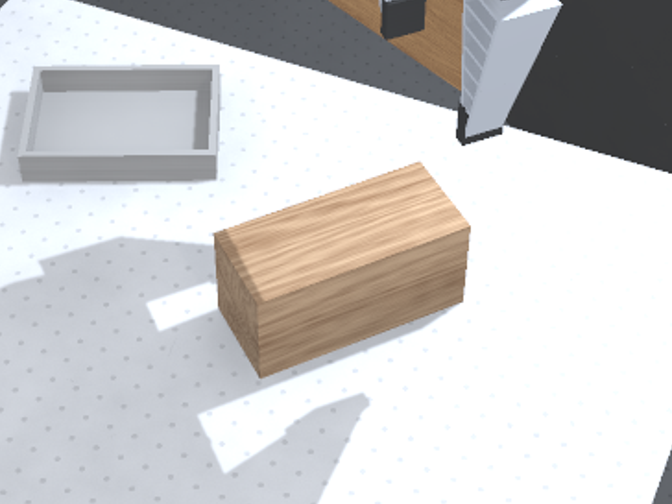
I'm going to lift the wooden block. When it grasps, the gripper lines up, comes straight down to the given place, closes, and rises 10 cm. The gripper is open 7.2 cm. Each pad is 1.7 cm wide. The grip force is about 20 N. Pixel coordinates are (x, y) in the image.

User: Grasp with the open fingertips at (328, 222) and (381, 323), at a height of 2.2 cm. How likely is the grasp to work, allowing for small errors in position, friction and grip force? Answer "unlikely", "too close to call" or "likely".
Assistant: likely
